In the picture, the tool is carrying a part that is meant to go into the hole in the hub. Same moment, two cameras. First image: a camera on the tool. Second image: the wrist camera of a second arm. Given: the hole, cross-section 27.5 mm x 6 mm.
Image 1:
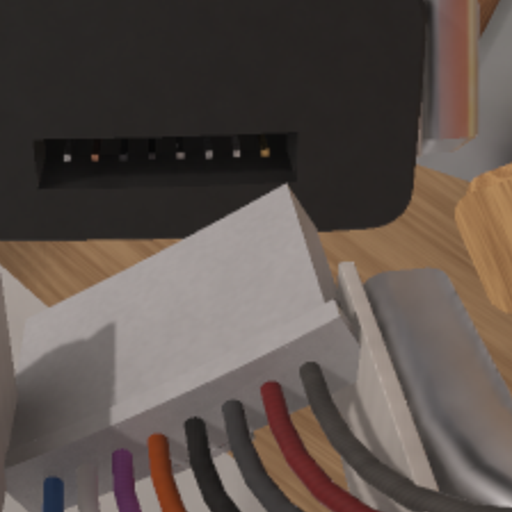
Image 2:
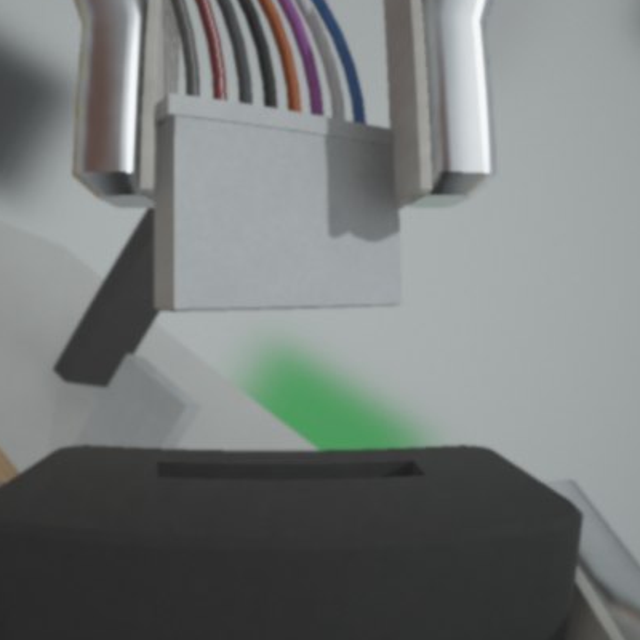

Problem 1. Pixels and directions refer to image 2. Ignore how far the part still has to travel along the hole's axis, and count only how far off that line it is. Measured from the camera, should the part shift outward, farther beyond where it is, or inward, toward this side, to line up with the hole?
Inward
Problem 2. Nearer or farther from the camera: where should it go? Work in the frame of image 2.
nearer
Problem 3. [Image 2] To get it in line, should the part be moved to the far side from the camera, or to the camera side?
To the camera side, 3.0 mm.
